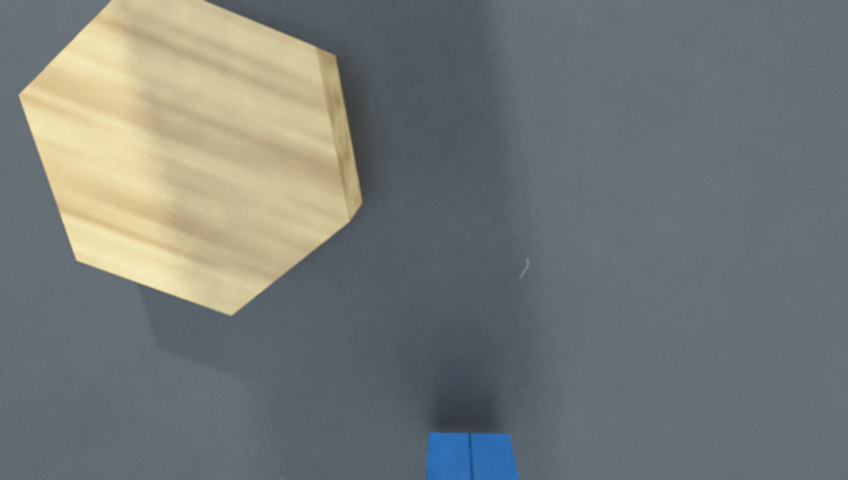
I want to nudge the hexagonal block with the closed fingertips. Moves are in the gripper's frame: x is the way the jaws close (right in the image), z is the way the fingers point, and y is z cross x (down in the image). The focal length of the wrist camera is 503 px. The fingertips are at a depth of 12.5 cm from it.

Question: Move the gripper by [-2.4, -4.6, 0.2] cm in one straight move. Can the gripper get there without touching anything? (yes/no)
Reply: yes
